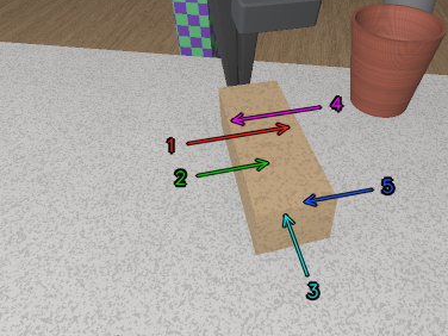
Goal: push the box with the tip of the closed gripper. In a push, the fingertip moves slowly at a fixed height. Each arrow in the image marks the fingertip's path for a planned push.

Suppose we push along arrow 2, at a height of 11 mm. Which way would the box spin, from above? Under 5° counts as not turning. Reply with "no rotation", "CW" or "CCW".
no rotation
